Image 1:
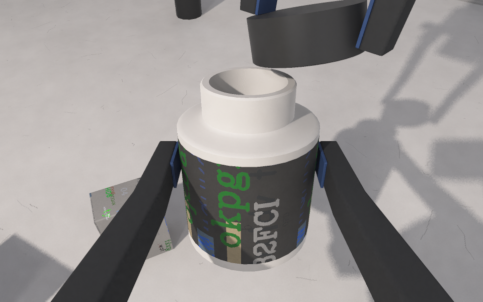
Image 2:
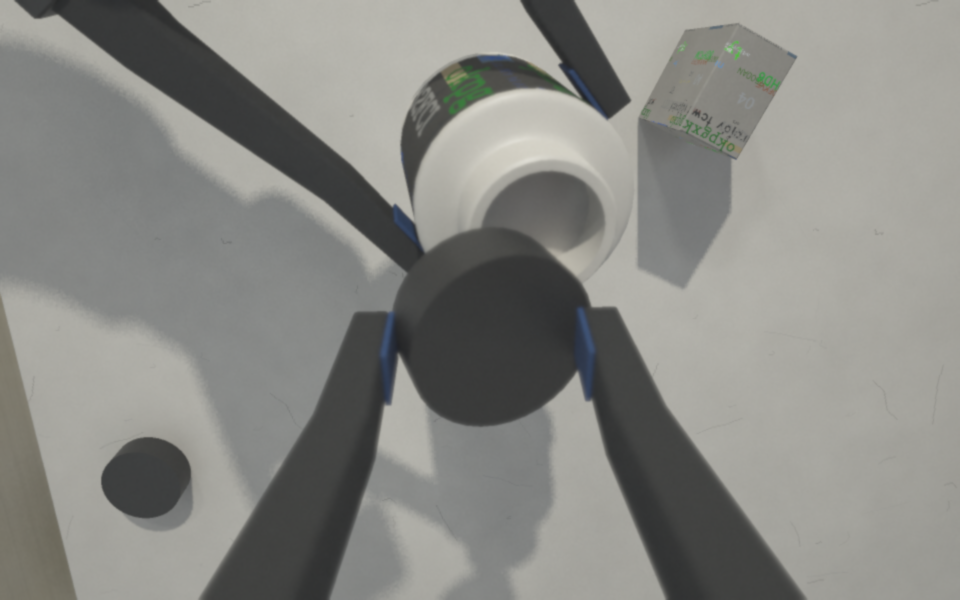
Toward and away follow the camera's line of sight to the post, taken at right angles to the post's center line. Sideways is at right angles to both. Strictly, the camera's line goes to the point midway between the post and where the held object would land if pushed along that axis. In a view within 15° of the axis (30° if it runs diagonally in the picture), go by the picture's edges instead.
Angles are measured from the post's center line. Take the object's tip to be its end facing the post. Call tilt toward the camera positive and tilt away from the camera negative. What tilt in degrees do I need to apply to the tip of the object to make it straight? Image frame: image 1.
-5.0°
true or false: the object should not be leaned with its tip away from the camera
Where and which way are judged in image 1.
false
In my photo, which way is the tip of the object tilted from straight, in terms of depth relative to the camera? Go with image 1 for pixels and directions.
Toward the camera
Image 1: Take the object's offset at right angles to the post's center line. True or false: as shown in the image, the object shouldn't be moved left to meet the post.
False
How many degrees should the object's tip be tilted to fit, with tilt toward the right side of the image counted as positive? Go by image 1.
-9.3°
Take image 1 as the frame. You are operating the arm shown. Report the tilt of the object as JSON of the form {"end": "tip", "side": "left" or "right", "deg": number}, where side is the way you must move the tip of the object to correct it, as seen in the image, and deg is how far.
{"end": "tip", "side": "left", "deg": 9.3}
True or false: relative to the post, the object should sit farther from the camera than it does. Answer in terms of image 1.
False
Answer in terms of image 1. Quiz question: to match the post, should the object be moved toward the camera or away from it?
Toward it
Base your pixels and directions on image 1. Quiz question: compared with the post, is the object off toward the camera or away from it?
Away from it
